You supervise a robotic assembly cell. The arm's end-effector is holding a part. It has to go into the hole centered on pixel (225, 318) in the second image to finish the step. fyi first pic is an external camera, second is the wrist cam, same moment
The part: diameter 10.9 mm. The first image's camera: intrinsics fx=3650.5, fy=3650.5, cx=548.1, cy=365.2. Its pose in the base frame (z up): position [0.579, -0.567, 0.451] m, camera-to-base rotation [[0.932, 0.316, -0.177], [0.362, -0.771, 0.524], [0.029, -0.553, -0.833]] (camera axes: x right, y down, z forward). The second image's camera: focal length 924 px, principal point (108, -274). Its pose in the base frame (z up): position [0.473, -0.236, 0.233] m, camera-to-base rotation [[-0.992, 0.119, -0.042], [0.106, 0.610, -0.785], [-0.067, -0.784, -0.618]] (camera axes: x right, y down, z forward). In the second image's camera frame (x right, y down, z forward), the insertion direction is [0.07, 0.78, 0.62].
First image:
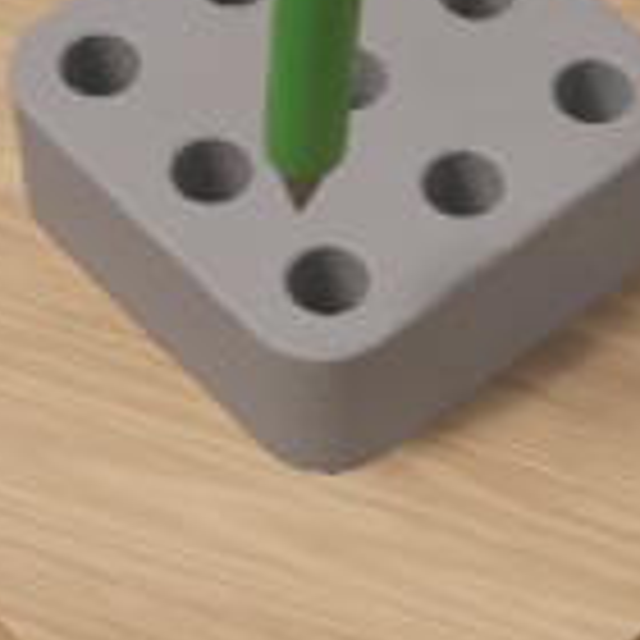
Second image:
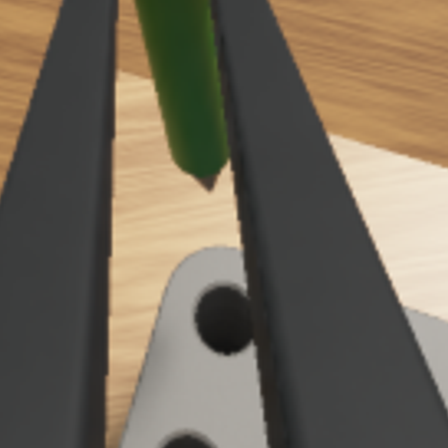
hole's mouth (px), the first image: (328, 277)
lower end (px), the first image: (298, 209)
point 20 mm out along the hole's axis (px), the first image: (325, 192)
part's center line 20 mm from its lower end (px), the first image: (306, 124)
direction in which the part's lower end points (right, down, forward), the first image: [-0.11, 0.50, 0.86]
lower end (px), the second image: (209, 189)
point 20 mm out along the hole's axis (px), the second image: (226, 274)
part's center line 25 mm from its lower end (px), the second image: (195, 115)
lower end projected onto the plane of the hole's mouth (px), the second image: (209, 260)
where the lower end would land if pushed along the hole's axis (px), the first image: (304, 337)

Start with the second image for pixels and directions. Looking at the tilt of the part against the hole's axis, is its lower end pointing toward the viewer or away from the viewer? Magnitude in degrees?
0 deg

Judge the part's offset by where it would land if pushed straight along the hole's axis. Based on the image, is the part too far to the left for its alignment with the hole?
Yes

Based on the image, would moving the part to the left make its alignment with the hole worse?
Yes

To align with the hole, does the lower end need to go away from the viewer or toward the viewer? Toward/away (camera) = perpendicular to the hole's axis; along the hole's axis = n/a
toward

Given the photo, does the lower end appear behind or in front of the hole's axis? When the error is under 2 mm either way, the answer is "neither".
behind

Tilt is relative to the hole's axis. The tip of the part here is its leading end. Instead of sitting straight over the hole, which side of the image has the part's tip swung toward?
Right

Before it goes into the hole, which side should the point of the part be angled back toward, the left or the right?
It should be angled back toward the left.

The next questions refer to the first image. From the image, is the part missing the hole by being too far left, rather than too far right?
Yes

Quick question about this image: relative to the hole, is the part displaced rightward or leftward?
It's displaced leftward.

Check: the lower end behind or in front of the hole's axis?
in front

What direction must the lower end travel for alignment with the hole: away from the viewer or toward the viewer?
away
